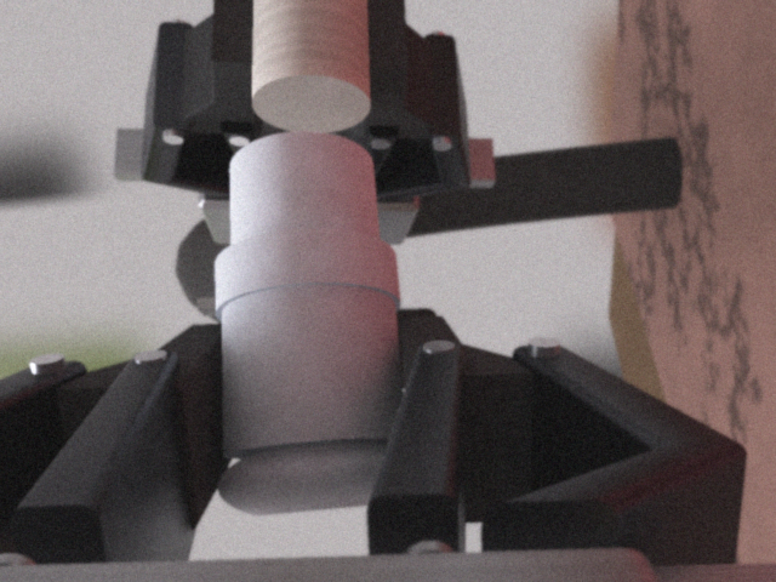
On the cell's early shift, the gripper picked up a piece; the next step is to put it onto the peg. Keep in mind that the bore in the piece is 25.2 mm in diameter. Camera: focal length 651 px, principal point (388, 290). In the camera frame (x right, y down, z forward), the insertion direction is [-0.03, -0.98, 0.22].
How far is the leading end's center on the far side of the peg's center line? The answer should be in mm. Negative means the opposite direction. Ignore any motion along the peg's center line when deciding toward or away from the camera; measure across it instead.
0
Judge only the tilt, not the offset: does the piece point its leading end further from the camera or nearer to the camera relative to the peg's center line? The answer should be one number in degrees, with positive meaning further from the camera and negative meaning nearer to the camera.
6
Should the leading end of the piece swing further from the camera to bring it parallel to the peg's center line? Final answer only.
no
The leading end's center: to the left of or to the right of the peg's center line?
left
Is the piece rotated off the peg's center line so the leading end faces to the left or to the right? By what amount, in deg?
3° left
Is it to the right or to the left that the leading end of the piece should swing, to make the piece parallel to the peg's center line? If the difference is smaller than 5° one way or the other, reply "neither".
neither
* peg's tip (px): (311, 106)
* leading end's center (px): (302, 168)
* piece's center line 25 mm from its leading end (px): (308, 290)
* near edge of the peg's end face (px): (312, 75)
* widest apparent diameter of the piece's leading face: 142 px
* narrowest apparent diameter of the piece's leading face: 70 px
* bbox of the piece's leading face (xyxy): [230, 130, 372, 200]
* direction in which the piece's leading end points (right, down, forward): [-0.09, -0.95, 0.31]
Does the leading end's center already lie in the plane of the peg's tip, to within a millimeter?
no
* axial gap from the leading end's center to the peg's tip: 13 mm
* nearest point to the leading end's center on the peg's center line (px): (312, 168)
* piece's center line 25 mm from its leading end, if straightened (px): (302, 294)
